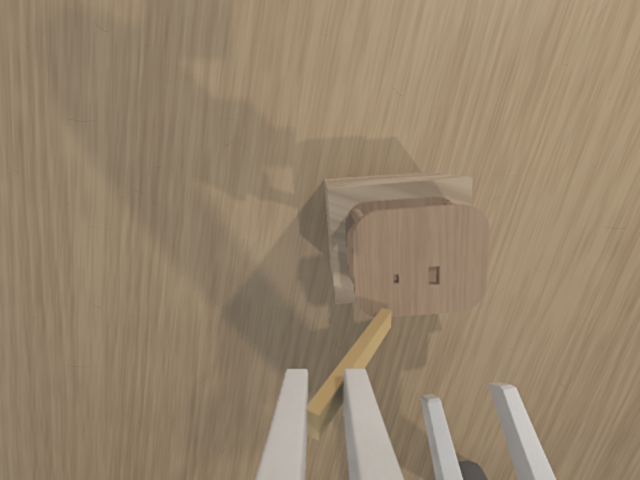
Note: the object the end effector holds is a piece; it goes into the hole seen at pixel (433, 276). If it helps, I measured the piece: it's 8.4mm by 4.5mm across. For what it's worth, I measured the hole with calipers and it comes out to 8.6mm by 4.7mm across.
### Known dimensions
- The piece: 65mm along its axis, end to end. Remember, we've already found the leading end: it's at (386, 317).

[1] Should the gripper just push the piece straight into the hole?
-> Not yet. Tilt the piece's back end 30° right, pivoting on its leading end. Turn it 5° counterclockwise, as seen from its back end. Shift the piece 20.5 mm right and 18.6 mm up in the image. Then slide it straight in.
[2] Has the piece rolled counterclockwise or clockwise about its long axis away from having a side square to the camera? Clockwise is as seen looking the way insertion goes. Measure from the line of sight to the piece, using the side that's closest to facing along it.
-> Counterclockwise
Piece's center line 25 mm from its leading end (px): (366, 346)
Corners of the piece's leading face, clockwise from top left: (382, 307), (391, 310), (390, 327), (381, 324)
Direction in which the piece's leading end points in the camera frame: [0.49, -0.24, 0.84]
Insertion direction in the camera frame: [-0.01, -0.24, 0.97]
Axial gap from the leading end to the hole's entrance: 2.6 mm
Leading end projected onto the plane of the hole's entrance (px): (385, 314)
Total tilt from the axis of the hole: 30°
